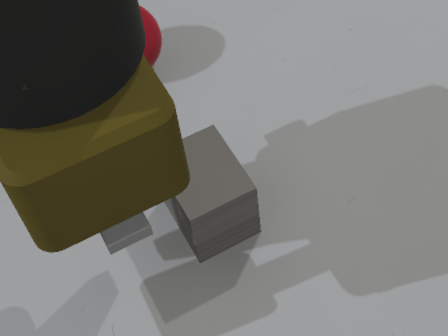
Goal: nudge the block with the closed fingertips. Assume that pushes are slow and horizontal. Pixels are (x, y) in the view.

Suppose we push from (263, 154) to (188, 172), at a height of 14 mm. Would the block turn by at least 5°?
Yes
